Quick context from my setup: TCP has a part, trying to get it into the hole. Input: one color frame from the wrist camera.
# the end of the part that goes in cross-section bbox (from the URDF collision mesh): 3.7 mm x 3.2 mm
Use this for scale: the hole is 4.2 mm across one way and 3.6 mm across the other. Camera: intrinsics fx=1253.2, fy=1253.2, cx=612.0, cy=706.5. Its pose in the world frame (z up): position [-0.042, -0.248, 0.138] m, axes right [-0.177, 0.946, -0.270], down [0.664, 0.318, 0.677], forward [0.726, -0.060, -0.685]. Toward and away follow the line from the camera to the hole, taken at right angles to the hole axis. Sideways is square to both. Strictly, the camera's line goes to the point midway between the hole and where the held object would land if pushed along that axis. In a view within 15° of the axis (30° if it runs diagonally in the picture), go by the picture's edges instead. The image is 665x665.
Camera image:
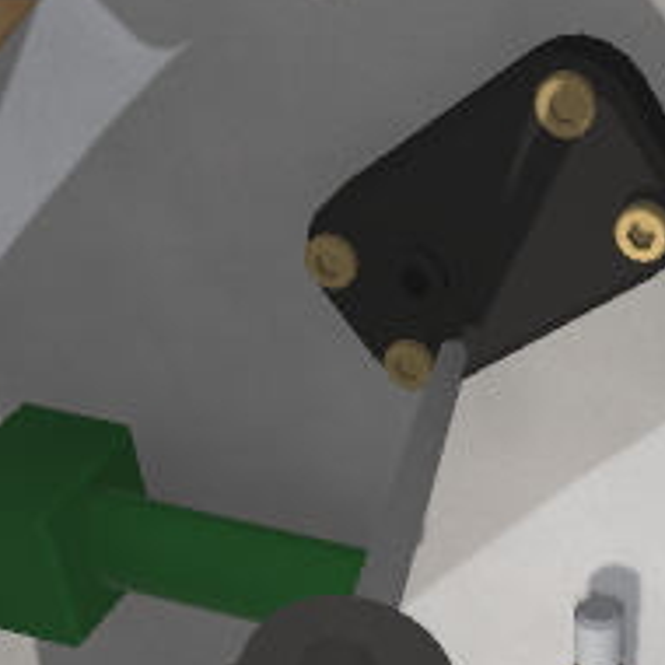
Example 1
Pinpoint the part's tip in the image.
[453, 353]
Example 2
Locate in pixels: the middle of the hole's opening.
[414, 281]
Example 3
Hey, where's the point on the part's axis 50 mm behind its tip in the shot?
[397, 534]
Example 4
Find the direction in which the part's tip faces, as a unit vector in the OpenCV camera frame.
[-0.01, -0.55, 0.84]
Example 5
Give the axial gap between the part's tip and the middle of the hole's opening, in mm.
2 mm
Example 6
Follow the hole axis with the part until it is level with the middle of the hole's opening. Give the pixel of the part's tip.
[458, 346]
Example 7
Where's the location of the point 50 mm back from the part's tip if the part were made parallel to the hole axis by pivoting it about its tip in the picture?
[261, 614]
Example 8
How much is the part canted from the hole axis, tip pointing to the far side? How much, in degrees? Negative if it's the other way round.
19.0
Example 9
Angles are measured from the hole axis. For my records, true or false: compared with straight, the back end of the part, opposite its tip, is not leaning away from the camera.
True
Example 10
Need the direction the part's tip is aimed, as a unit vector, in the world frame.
[0.24, -0.23, -0.94]
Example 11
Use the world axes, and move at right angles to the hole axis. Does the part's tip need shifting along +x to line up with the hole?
no
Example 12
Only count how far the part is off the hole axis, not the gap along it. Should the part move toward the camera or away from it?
toward
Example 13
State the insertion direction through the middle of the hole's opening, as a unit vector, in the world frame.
[0.00, 0.00, -1.00]
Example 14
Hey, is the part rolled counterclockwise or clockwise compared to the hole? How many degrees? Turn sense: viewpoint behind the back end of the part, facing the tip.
Hard to tell from this view: somewhere between 10.0 degrees clockwise and 21.0 degrees counterclockwise. A closer look or another angle would help.
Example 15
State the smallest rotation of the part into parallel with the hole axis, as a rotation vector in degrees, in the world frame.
[14, 14, 0]
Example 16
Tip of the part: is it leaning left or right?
Left.
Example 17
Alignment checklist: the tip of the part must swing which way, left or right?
right
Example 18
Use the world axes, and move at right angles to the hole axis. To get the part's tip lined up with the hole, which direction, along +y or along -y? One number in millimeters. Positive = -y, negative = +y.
6
